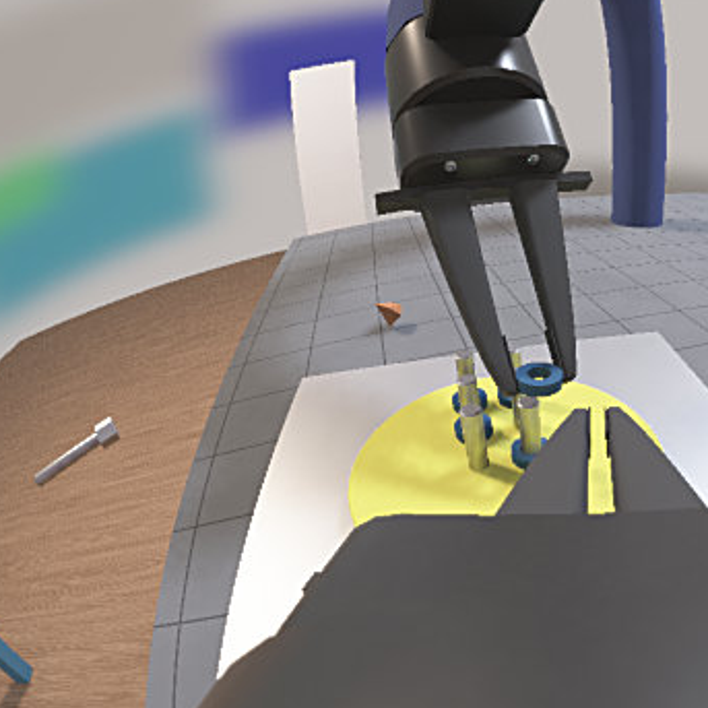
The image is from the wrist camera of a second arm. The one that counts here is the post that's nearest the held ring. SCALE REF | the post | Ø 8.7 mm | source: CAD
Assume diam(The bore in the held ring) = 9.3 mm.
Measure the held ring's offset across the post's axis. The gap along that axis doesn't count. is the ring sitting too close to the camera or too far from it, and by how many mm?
too close to the camera, 3 mm
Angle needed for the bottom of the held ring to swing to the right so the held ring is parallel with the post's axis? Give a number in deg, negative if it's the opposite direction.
2
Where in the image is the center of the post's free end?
[528, 400]
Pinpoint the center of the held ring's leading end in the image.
[539, 385]
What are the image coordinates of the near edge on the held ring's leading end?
[540, 398]
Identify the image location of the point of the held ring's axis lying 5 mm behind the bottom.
[539, 373]
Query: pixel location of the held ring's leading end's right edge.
[562, 384]
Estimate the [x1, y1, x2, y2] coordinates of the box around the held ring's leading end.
[515, 373, 562, 398]
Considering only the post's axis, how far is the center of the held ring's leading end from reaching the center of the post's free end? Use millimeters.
9 mm
